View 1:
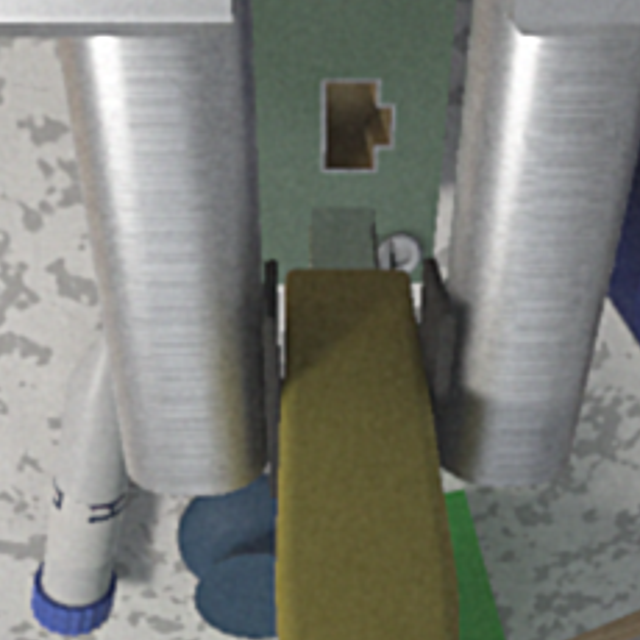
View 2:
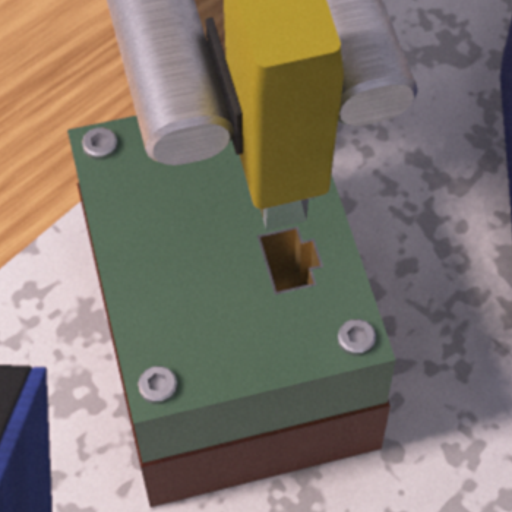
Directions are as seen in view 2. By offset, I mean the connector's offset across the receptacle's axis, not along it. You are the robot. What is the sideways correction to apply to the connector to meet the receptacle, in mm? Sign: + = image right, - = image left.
+2 mm
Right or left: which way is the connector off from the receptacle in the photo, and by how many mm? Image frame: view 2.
Left, 2 mm
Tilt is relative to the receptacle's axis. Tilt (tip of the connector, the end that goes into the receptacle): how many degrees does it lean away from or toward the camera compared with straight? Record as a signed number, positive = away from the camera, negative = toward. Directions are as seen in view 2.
8°
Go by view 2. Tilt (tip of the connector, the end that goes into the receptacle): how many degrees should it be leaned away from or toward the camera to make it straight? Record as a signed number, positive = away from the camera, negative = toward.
-8°
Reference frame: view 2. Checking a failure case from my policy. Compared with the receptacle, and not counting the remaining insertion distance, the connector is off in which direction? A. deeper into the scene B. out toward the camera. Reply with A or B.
B
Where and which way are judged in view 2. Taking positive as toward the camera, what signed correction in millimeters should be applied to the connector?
-5 mm
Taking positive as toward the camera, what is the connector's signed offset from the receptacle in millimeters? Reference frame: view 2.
+5 mm
